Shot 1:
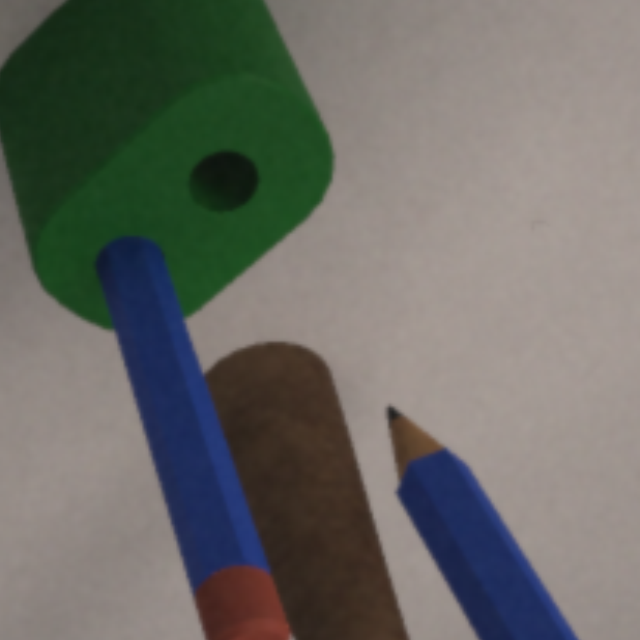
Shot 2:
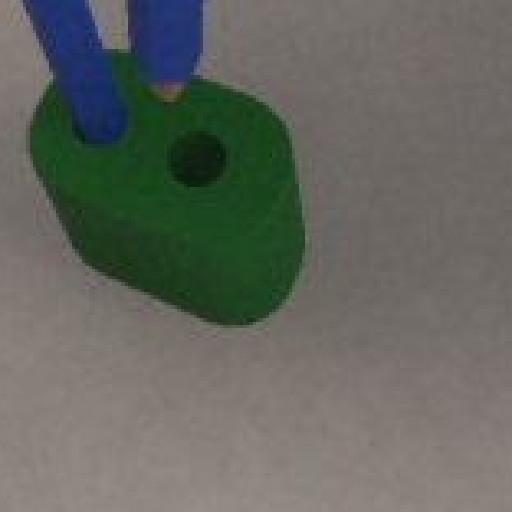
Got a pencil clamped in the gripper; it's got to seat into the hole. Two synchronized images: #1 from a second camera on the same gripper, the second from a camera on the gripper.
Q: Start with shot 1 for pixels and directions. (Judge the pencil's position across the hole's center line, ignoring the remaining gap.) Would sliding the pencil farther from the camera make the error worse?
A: Yes

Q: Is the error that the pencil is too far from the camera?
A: Yes

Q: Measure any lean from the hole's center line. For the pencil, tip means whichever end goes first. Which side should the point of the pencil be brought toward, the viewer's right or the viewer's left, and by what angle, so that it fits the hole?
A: The viewer's right, 4.9°

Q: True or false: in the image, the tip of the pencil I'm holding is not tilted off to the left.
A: False

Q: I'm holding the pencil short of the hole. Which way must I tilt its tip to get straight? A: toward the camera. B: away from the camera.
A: A

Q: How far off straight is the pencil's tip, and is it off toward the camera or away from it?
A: 5.0°, away from the camera
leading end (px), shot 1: (389, 408)
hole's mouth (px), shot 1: (223, 182)
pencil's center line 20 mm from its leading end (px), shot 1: (451, 511)
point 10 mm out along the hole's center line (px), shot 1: (241, 226)
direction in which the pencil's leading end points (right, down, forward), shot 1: [-0.41, -0.70, 0.59]
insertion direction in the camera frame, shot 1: [-0.35, -0.78, 0.52]
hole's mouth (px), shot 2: (196, 158)
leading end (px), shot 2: (167, 103)
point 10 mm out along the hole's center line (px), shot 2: (189, 133)
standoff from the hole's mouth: 44 mm
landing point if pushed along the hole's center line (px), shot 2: (202, 224)
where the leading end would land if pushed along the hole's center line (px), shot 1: (296, 197)

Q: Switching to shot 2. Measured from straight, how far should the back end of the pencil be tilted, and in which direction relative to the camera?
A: 2.0°, away from the camera
